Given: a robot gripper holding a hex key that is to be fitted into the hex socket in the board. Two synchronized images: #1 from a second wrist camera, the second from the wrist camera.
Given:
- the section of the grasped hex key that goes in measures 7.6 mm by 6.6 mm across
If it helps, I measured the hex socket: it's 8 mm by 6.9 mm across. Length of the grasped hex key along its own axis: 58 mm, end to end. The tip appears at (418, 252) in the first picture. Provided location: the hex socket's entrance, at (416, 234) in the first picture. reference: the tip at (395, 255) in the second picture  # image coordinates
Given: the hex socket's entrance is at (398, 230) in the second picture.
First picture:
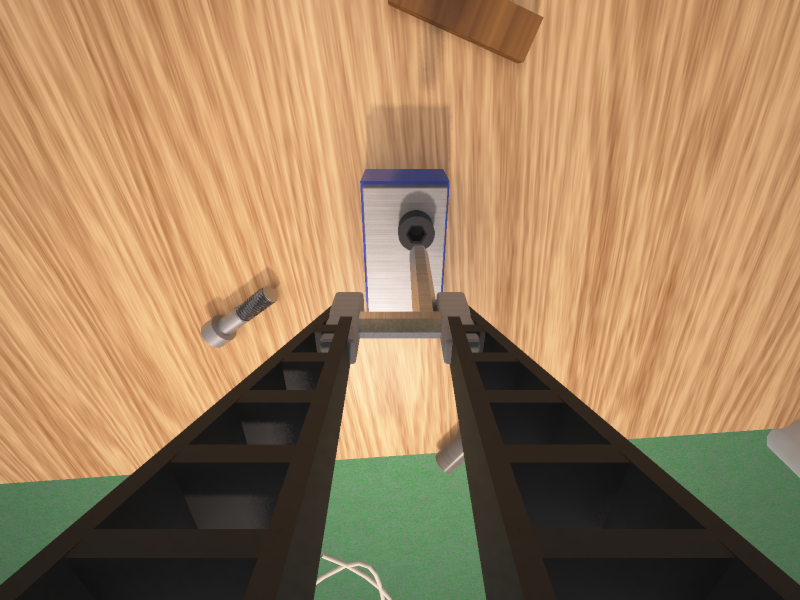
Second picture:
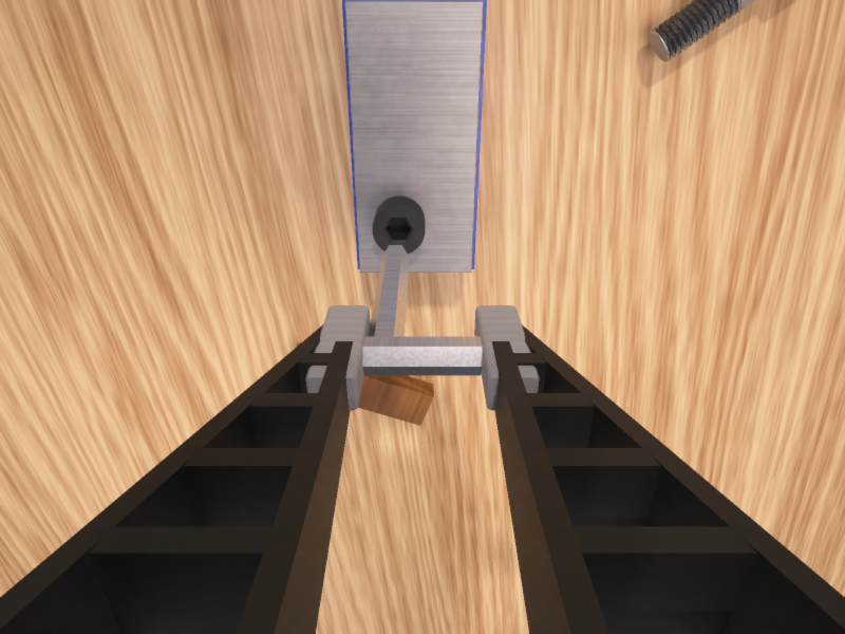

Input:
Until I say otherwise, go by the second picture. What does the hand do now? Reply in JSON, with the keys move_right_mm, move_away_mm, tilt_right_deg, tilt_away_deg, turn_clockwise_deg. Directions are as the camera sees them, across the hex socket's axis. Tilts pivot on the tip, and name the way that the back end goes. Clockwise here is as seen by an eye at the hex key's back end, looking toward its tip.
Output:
{"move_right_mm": 0.0, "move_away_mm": 0.0, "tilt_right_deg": 0, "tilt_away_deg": 0, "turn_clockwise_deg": 0}
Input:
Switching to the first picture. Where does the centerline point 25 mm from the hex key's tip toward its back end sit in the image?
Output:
(421, 279)
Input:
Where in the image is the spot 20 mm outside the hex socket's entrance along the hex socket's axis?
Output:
(418, 250)
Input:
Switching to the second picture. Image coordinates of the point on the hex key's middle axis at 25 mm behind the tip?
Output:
(391, 293)
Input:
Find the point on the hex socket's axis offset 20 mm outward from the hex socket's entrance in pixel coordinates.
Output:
(395, 253)
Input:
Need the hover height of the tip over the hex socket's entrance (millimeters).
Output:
22.1
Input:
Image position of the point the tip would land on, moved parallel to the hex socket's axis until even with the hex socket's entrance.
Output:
(398, 230)
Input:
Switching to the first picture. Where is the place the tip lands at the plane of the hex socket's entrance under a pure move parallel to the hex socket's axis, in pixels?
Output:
(416, 234)
